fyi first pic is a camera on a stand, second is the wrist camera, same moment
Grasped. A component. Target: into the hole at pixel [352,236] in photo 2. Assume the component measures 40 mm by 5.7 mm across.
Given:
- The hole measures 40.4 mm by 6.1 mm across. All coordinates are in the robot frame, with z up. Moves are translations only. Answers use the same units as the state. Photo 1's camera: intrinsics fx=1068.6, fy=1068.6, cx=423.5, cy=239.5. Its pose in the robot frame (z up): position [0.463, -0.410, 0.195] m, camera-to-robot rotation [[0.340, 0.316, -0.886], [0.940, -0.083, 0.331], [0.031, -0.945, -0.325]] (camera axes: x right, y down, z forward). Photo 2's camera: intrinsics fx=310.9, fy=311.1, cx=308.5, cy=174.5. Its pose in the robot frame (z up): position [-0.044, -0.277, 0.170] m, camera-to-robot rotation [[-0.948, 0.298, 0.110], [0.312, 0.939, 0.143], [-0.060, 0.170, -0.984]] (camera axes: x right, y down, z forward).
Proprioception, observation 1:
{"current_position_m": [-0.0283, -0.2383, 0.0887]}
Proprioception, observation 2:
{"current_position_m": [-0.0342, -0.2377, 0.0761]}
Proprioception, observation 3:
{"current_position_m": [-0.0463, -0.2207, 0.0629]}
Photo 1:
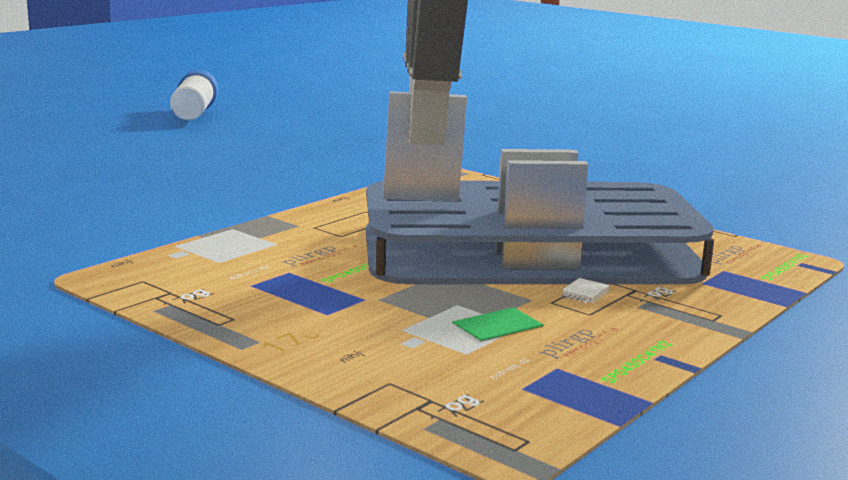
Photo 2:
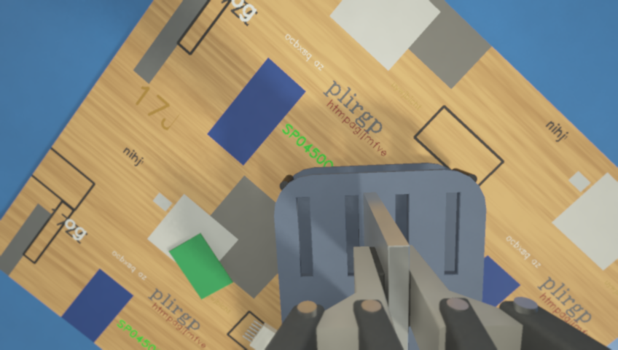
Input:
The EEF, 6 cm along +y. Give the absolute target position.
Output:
[-0.0463, -0.1607, 0.0629]
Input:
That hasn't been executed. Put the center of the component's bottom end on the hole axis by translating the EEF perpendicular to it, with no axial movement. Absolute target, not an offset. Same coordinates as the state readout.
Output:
[-0.0381, -0.2198, 0.0629]
